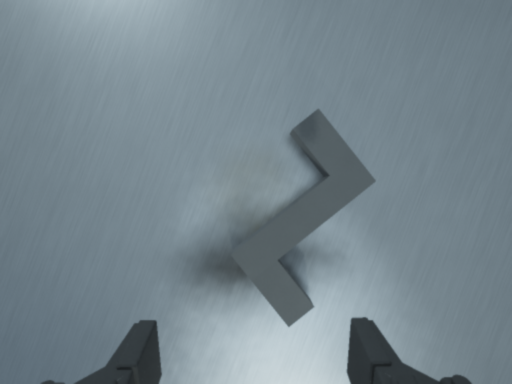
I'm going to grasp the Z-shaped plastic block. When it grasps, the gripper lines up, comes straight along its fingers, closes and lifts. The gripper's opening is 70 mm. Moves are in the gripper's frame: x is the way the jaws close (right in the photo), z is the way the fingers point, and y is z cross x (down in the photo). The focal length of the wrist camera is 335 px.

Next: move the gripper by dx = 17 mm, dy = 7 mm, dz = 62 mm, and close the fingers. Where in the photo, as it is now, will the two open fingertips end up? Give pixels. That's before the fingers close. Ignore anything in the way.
[220, 278] and [346, 277]

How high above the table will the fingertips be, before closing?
10 mm

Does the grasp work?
Yes.

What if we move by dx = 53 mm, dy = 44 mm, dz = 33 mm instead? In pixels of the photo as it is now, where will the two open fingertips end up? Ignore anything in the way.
[290, 375] and [429, 373]

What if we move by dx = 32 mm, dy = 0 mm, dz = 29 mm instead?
[247, 302] and [400, 300]
